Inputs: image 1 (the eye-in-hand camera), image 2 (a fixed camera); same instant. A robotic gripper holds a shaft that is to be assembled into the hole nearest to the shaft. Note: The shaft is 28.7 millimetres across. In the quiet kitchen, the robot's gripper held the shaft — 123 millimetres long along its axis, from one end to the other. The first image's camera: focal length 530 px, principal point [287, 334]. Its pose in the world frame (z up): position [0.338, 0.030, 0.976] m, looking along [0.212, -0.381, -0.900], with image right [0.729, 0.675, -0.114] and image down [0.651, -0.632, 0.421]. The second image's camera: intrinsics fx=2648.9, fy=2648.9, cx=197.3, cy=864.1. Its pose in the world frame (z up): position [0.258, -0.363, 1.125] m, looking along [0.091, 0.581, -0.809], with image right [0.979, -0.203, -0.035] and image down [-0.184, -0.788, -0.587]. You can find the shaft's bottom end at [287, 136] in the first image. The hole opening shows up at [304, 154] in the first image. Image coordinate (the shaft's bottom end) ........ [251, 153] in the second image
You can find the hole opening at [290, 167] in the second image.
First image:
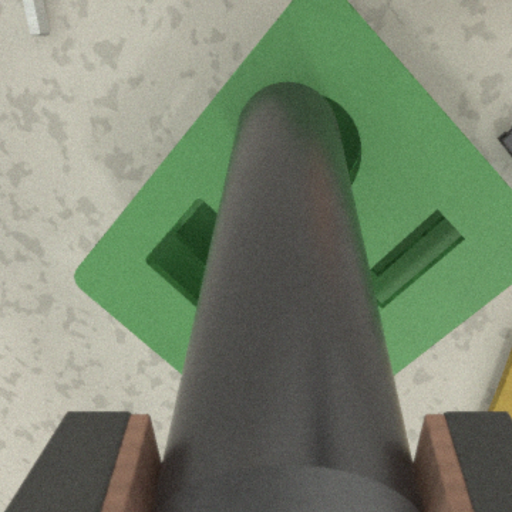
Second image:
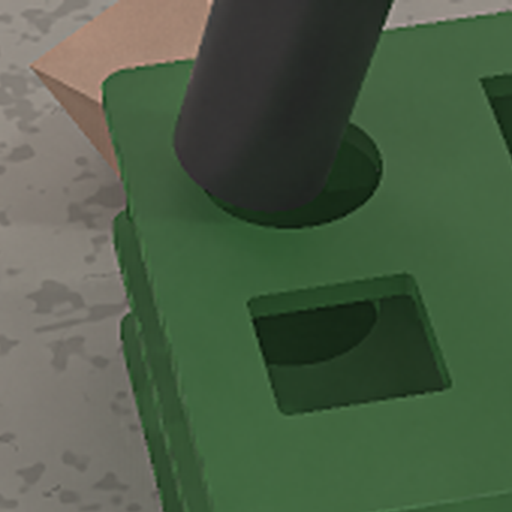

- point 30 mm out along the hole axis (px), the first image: [294, 168]
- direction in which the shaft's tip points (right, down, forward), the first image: [0.00, -0.64, 0.77]
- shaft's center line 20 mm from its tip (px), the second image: [280, 66]
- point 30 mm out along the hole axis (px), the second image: [289, 26]
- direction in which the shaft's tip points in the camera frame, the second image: [-0.23, 0.53, 0.82]
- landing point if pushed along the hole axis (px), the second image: [251, 171]
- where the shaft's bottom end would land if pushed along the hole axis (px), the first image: [289, 135]
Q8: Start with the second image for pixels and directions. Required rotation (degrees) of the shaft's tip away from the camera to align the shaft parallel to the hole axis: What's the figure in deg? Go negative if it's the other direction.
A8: -3
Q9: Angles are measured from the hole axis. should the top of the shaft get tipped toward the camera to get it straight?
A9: no
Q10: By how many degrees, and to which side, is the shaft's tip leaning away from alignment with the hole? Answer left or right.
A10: 16 degrees, left
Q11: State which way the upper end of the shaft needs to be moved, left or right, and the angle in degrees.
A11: Left, 16 degrees
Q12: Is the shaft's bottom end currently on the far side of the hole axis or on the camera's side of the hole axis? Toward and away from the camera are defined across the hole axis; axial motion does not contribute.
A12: camera's side
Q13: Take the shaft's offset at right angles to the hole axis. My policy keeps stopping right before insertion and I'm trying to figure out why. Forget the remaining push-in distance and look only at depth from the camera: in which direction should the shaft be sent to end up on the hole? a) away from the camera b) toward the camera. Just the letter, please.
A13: a
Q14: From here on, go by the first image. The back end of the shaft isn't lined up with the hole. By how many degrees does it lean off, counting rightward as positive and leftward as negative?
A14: +6°
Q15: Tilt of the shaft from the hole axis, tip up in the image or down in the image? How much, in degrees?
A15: 14° up
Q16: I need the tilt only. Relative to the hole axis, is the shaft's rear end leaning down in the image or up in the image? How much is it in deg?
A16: 14° down
